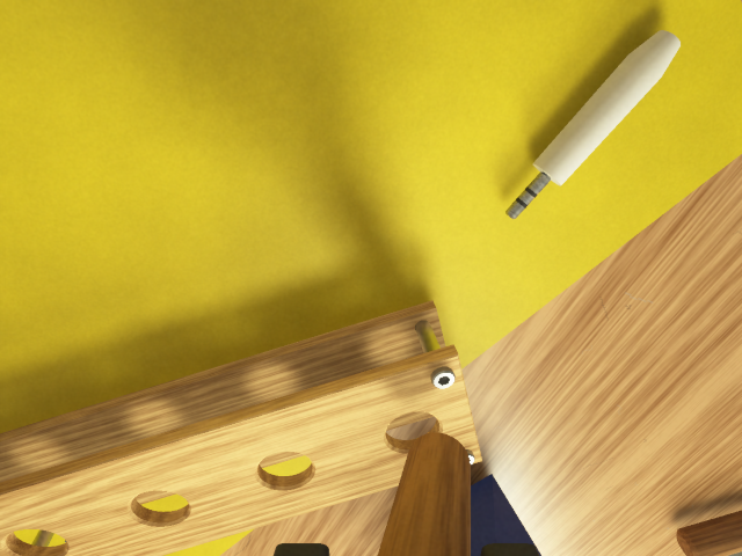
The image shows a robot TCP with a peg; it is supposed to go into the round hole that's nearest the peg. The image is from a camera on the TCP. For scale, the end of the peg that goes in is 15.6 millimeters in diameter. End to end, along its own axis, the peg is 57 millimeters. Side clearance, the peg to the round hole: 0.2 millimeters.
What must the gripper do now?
Swing the peg's back end 13 deg right and 30 deg to the far side, pivoting on its tip. Move the peg 4.8 mm left and 4.8 mm to the far side. Then slide it straight in.
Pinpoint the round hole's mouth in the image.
[413, 433]
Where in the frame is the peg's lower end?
[439, 458]
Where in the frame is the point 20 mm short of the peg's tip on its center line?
[432, 506]
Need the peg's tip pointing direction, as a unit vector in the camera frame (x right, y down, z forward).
[0.23, -0.08, 0.97]
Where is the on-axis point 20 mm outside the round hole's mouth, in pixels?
[430, 498]
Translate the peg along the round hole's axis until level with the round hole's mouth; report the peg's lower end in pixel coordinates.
[426, 417]
